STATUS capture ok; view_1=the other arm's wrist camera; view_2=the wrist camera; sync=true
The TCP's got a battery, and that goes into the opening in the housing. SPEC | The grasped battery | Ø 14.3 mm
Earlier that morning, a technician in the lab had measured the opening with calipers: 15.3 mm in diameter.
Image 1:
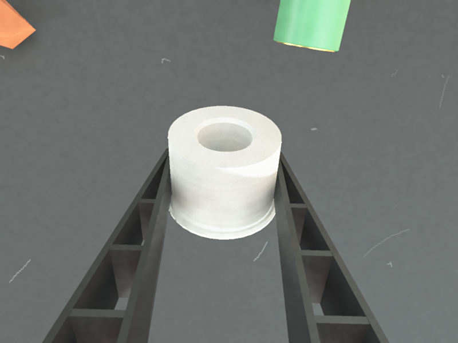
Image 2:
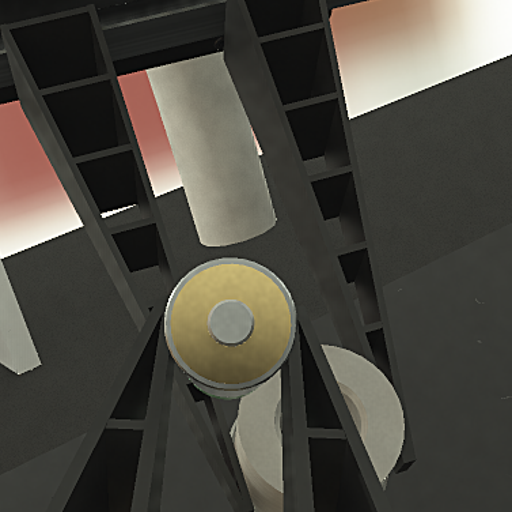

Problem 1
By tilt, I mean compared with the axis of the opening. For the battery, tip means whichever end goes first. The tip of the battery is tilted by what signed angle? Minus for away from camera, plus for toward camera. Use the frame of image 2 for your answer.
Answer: -19°

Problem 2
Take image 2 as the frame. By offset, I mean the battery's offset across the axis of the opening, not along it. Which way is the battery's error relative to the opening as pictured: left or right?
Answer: Left

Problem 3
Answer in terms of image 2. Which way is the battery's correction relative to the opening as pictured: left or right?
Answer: Right
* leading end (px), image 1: (305, 46)
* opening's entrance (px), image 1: (225, 133)
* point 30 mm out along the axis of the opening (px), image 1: (229, 23)
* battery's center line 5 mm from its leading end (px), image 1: (310, 22)
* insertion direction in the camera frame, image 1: [-0.04, 0.79, 0.61]
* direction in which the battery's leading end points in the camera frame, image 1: [-0.16, 0.93, 0.34]
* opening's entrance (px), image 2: (321, 421)
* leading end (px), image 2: (227, 354)
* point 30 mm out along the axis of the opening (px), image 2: (344, 359)
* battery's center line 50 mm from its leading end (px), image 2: (230, 323)
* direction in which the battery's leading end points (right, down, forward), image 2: [0.00, 0.06, 1.00]
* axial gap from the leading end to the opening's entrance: 27.8 mm
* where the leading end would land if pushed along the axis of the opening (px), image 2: (223, 412)
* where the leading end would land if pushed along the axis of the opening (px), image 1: (289, 150)

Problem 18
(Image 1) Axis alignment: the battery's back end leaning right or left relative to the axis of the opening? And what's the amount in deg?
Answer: right, 5°

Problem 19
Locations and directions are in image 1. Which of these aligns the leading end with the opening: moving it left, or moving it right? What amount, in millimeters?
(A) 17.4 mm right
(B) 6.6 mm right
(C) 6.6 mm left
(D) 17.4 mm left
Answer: D

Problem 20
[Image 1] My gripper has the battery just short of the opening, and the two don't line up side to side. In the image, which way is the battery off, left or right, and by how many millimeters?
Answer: Right, 17.4 mm
